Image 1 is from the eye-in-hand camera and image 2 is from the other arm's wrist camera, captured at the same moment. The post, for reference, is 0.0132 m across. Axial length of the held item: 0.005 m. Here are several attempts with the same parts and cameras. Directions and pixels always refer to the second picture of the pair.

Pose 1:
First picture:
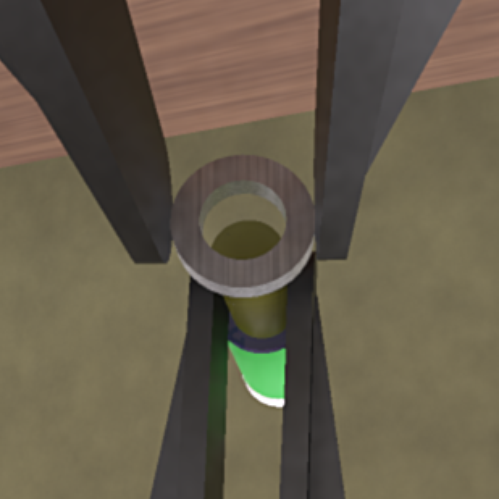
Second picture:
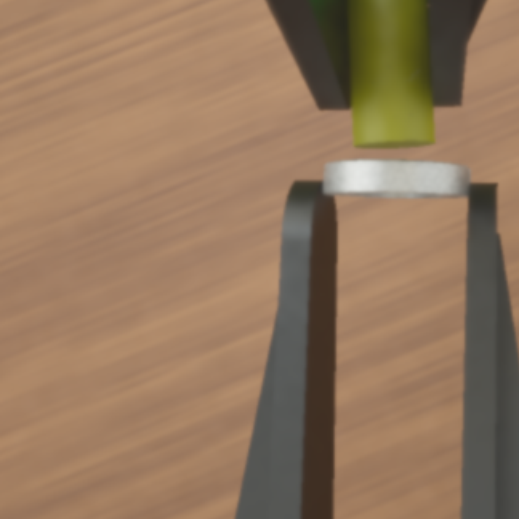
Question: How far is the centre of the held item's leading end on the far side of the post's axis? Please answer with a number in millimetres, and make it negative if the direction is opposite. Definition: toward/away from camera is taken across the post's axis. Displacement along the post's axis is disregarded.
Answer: 3

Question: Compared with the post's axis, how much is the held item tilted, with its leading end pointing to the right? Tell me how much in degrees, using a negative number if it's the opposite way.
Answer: 4.0

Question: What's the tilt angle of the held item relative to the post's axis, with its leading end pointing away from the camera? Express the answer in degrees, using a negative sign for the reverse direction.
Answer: 1.1

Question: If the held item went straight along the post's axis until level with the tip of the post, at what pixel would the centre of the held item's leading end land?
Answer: x=396, y=146

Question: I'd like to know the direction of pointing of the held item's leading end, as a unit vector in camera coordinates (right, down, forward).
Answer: [0.02, -1.00, 0.03]

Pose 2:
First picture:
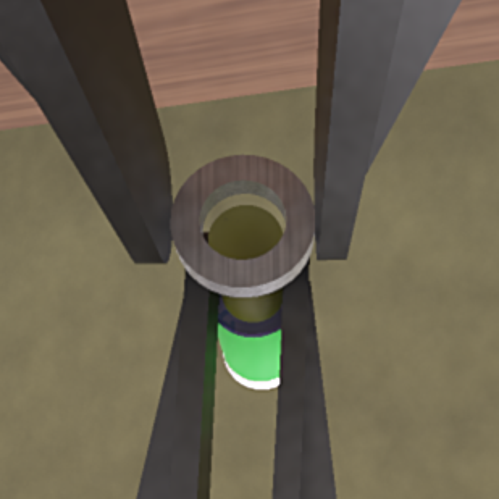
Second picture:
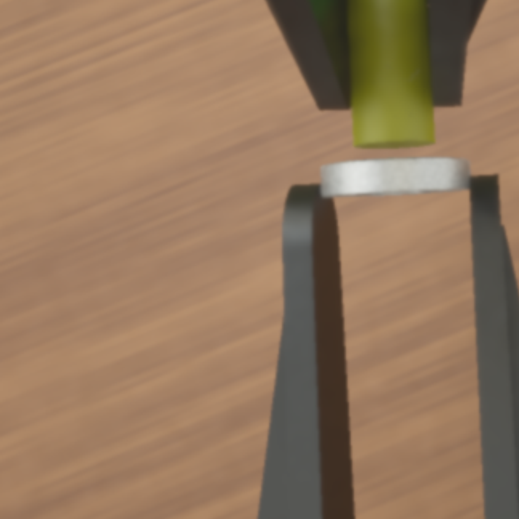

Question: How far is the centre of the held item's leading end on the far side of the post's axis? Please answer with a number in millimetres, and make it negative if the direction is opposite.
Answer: 0

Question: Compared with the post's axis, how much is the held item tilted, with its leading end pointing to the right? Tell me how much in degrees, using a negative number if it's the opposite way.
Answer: 0.0

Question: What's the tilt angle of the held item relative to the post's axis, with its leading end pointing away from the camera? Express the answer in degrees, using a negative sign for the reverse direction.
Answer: 0.0

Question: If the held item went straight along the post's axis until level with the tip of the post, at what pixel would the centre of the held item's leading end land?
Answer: x=394, y=145

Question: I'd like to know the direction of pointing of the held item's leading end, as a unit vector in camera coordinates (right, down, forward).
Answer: [-0.05, -1.00, 0.00]
